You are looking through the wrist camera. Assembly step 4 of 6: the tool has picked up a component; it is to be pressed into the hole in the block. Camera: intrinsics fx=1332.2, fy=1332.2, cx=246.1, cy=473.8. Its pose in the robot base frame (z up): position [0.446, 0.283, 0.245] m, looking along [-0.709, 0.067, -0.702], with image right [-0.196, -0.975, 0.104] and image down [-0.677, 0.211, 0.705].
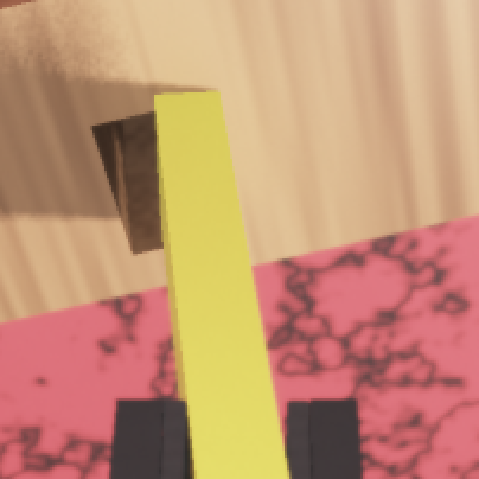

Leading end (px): [189, 157]
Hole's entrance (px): [148, 185]
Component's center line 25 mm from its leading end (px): [206, 286]
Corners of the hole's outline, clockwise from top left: [90, 126], [166, 108], [202, 239], [132, 255]
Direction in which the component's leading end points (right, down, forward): [-0.10, -0.70, 0.70]
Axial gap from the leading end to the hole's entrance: 0 mm
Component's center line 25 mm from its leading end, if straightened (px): [206, 286]
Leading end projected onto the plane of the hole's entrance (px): [188, 157]
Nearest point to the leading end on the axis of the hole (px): [148, 185]
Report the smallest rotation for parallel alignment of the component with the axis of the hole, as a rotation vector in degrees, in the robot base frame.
[0, 0, 0]
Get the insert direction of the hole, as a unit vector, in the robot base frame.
[0.00, 0.00, -1.00]
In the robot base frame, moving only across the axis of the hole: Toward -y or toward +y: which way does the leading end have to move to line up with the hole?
+y
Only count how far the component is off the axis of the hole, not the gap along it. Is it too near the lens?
Yes
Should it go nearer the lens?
No
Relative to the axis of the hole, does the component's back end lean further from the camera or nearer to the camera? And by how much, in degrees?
0 degrees
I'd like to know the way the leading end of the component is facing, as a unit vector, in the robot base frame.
[0.00, 0.00, -1.00]
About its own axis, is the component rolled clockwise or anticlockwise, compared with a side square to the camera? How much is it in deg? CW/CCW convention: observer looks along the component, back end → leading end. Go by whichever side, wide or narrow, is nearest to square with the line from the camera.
5 degrees clockwise
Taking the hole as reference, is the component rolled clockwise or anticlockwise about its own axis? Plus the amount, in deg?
11 degrees clockwise
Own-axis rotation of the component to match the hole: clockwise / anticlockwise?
Anticlockwise
